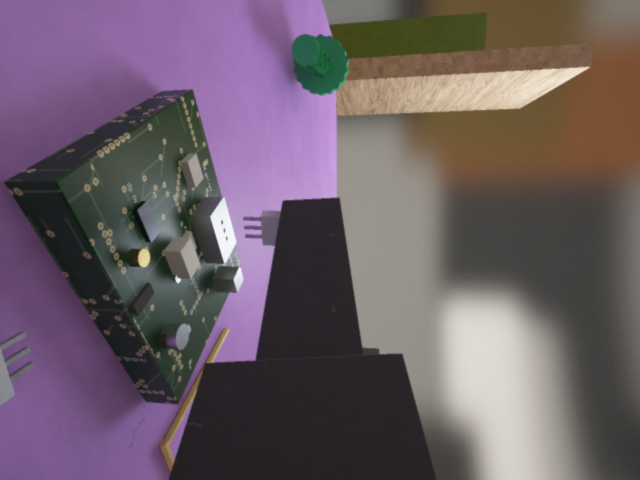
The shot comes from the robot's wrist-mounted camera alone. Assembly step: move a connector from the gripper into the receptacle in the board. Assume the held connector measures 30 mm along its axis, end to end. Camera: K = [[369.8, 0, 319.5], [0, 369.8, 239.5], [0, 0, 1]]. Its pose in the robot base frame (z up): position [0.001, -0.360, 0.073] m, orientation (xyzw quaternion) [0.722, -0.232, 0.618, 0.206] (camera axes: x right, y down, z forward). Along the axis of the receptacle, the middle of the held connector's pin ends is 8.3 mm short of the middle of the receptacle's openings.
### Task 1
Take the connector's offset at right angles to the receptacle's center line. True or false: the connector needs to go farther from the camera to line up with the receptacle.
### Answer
True
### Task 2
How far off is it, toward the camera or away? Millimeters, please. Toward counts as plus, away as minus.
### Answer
+2.3 mm
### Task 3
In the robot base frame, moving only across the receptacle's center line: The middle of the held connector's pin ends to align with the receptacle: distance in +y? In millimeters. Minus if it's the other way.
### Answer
-2.2
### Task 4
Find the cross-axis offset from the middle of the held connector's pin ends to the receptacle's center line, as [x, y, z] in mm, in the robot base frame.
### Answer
[1.2, -2.2, 0.0]
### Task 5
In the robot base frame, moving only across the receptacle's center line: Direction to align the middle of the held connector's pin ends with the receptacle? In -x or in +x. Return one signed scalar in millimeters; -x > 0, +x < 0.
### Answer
-1.2
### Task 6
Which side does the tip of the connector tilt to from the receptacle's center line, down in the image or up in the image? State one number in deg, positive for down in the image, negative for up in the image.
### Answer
-2
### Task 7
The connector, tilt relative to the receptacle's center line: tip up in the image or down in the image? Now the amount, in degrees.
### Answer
2° up
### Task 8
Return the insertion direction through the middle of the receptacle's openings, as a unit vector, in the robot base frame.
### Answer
[0.00, 0.00, -1.00]
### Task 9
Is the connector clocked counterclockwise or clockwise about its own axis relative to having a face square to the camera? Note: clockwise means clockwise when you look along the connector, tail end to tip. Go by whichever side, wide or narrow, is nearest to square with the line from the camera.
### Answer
counterclockwise
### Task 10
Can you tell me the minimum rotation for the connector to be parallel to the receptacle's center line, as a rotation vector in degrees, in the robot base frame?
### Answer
[-5, -5, 0]
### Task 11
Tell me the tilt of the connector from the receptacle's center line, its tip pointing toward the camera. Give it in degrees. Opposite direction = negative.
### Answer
7
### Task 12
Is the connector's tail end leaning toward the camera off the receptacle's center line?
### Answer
no
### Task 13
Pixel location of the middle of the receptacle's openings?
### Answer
[224, 230]
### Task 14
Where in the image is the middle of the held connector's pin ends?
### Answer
[244, 227]
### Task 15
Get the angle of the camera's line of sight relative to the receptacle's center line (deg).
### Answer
67
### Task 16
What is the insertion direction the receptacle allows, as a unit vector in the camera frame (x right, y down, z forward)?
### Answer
[-0.99, -0.01, 0.15]
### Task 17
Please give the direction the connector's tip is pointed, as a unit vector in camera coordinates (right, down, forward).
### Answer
[-1.00, -0.04, 0.04]
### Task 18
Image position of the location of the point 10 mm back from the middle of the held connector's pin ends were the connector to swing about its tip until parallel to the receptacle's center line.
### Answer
[272, 227]
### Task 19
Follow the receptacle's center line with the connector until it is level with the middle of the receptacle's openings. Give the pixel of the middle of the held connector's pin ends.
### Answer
[221, 227]
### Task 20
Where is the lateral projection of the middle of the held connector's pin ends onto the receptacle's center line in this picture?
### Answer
[246, 230]
